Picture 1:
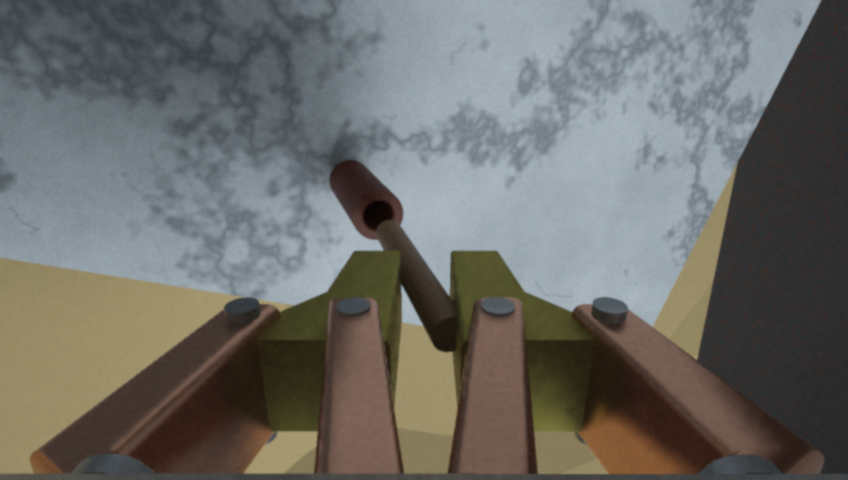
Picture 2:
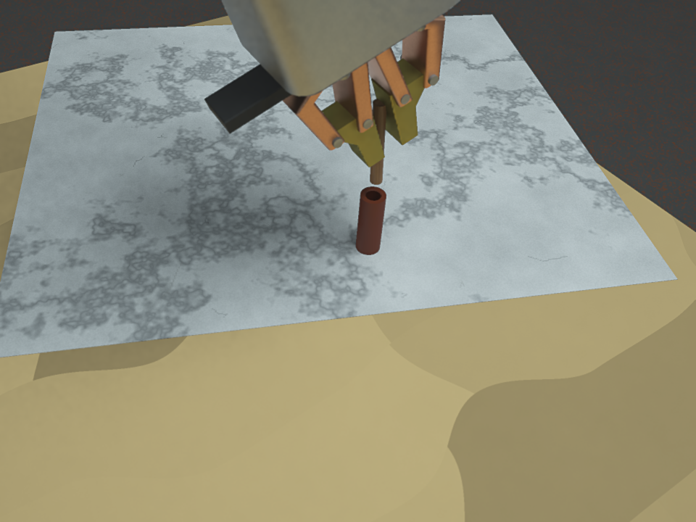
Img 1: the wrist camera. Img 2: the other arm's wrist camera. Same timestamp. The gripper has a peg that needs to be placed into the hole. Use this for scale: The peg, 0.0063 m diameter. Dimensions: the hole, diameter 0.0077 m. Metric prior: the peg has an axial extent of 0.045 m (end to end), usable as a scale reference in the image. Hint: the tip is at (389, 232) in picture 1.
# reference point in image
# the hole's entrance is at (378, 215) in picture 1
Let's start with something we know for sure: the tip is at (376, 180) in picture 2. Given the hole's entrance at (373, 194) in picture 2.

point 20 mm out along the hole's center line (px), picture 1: (401, 243)
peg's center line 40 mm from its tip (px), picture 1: (440, 317)
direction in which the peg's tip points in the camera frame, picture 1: [-0.27, -0.36, 0.89]
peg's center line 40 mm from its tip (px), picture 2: (379, 112)
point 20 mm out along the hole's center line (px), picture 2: (376, 163)
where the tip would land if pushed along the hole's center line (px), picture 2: (374, 196)
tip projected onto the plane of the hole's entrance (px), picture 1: (378, 219)
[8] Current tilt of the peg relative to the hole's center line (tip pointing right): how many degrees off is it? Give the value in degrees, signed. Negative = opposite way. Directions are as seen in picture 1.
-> 3
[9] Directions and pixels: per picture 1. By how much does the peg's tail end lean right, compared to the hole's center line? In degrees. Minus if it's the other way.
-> -3
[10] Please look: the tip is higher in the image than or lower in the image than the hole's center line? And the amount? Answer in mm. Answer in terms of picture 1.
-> lower, 1.0 mm
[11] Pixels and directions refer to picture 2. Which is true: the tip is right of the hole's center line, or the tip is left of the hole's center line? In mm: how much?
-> right, 0.6 mm
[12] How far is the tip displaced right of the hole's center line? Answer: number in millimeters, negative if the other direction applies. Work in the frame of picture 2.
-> 0.6
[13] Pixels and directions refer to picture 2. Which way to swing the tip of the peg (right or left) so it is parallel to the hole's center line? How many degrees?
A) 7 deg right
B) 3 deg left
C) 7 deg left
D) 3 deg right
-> B
